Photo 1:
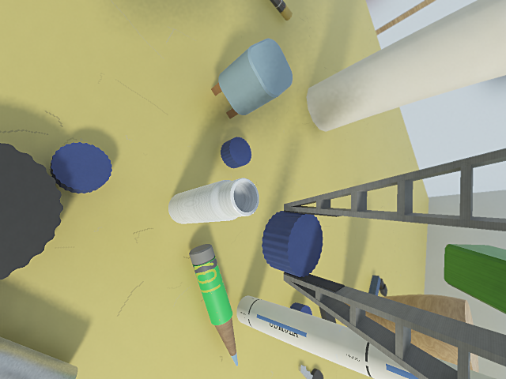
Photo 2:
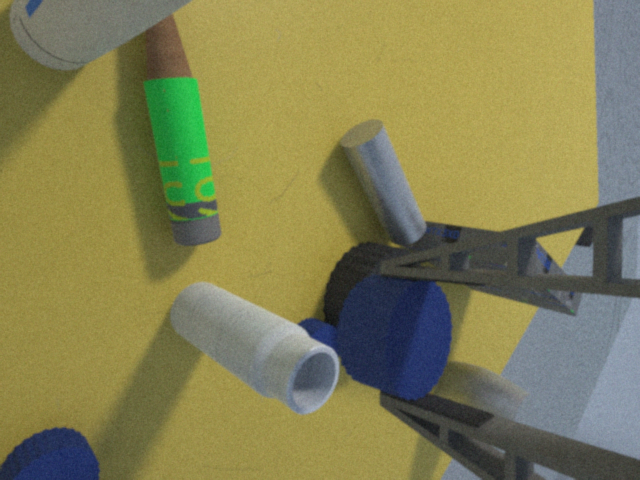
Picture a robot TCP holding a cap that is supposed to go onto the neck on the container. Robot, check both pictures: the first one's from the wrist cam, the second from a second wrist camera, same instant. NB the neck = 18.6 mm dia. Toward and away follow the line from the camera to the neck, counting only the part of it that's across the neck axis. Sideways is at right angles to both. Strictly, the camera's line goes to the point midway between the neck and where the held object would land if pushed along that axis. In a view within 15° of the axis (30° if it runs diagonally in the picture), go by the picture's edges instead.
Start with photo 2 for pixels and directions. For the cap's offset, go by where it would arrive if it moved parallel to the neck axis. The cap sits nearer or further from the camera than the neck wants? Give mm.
Nearer, 10.9 mm.
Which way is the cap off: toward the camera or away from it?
Toward the camera, 10.9 mm.
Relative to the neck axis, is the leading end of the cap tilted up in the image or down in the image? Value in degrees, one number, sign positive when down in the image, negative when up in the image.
+7
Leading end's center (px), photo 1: (281, 239)
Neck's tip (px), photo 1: (246, 196)
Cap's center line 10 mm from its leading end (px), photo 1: (301, 243)
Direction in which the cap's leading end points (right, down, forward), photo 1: [-0.69, -0.01, 0.73]
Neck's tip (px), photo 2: (315, 380)
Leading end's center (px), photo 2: (374, 328)
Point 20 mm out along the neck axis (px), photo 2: (373, 415)
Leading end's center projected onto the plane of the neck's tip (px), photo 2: (319, 306)
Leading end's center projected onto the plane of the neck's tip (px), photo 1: (252, 238)
